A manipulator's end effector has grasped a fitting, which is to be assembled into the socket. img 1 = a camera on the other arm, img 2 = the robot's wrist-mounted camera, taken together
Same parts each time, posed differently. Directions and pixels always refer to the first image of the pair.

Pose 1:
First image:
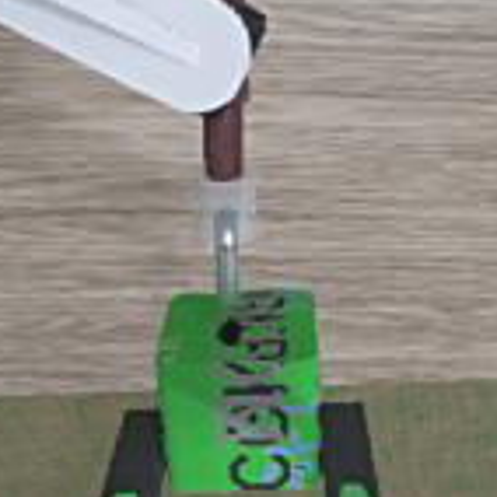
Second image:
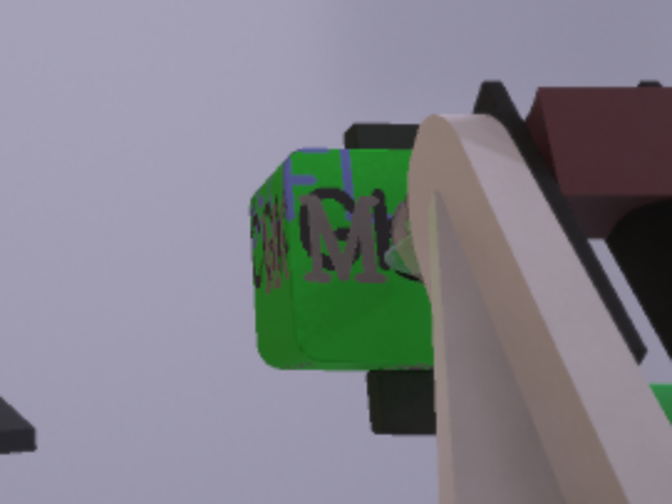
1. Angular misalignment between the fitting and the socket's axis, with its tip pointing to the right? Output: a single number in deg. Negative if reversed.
-2
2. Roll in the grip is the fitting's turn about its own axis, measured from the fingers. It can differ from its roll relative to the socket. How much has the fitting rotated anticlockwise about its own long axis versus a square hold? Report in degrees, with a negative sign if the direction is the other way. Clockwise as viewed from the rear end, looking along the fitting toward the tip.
0
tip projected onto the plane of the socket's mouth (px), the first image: (230, 324)

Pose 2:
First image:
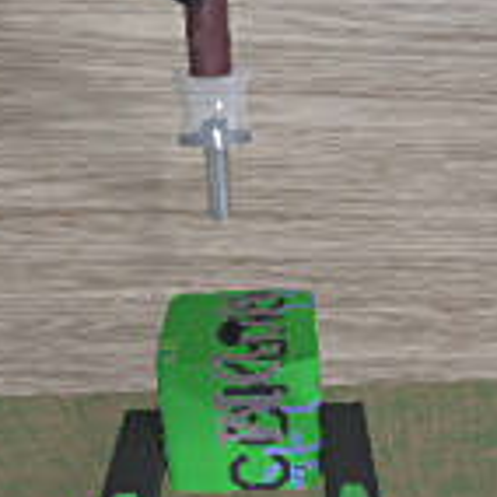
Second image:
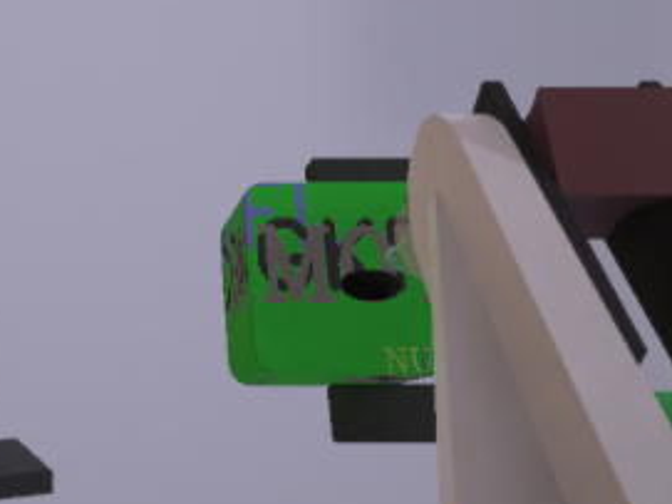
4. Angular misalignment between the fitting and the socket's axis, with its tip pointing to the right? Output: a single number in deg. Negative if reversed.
0
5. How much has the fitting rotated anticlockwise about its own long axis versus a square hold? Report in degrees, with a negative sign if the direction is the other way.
0
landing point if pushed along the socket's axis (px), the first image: (229, 332)

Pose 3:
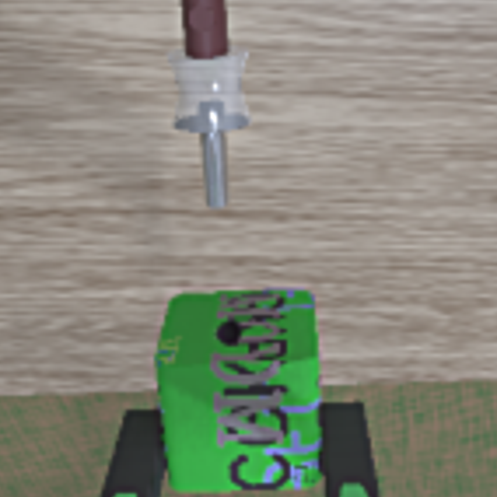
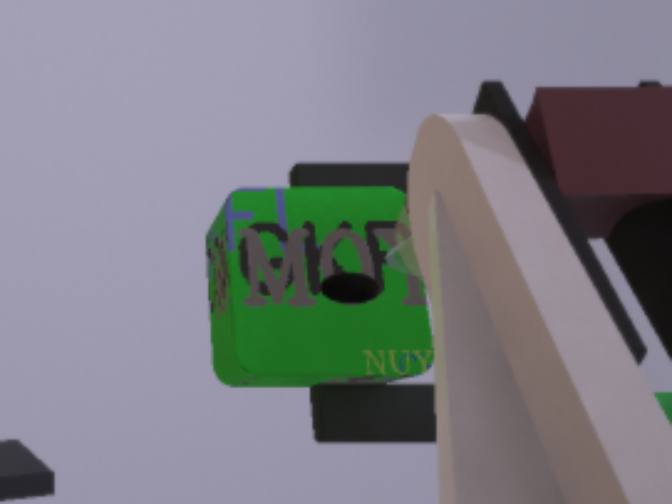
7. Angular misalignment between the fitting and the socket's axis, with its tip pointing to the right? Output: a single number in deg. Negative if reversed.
0
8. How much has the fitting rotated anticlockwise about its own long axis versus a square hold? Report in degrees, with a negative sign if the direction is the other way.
1
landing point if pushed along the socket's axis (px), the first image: (227, 338)

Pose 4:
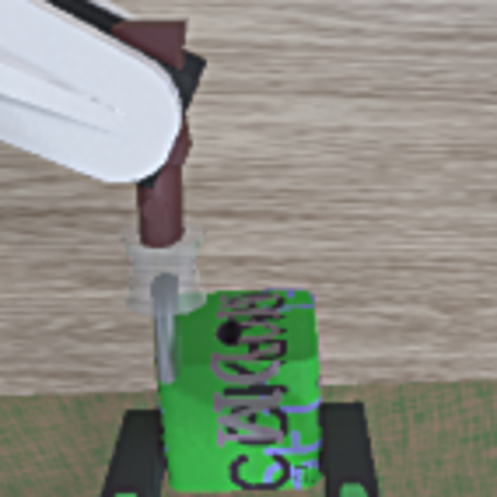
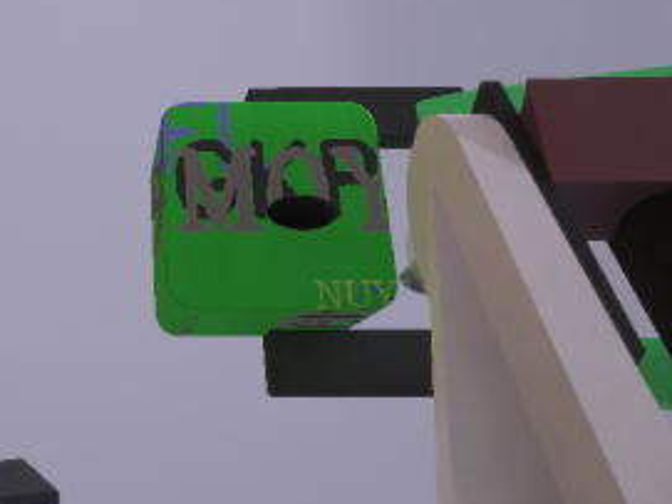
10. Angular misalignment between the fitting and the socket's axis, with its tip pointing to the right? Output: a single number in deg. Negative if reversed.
-3
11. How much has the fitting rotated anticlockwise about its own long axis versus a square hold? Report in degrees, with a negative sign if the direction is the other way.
0
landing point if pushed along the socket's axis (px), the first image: (170, 377)

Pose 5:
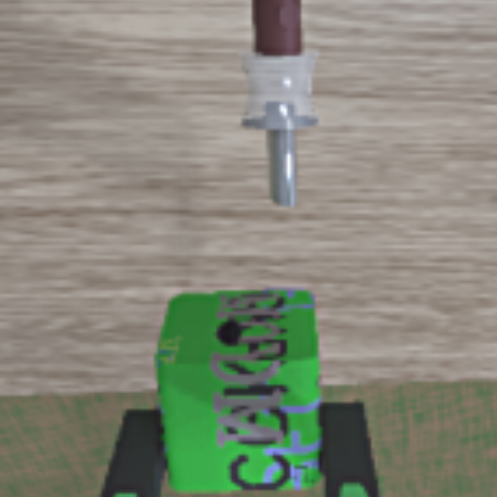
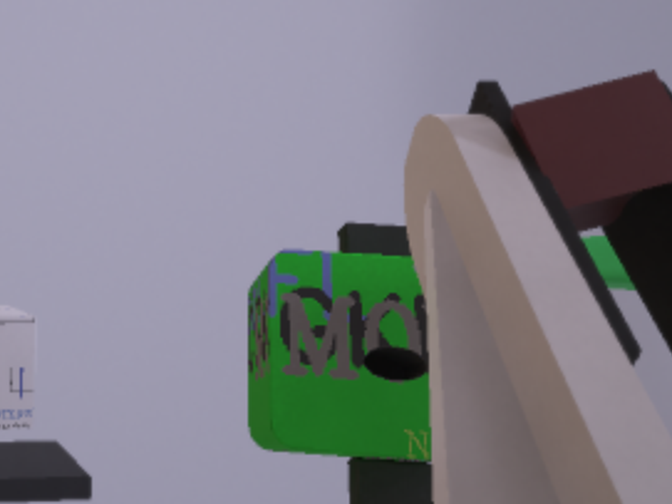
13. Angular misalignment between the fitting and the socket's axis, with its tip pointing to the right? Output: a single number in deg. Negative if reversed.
0
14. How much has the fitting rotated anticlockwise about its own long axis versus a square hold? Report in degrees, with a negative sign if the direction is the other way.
13
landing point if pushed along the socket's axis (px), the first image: (288, 332)
